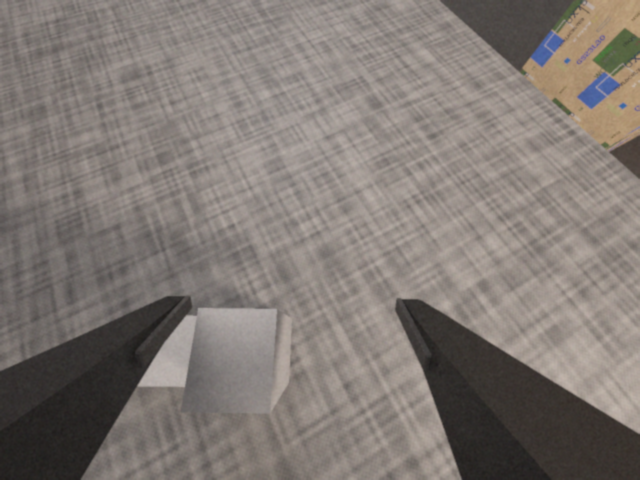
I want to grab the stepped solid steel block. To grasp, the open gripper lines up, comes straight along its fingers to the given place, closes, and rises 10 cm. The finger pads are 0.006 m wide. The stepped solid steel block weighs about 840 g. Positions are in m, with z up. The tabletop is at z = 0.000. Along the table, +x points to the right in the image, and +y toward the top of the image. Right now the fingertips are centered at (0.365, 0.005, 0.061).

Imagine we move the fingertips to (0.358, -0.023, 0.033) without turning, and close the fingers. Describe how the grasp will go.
It's held firmly, and lifts cleanly.
